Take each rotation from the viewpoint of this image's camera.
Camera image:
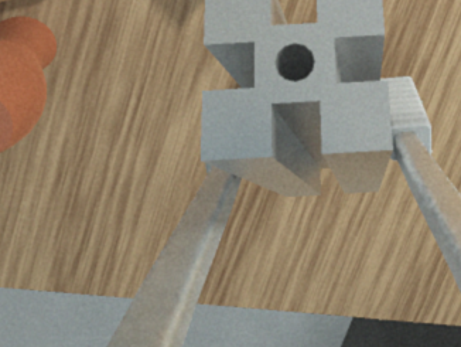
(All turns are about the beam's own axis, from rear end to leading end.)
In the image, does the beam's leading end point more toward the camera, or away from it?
away
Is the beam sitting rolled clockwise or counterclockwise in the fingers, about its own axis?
clockwise
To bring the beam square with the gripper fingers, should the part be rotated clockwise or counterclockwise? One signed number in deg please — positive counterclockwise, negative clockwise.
+2.3
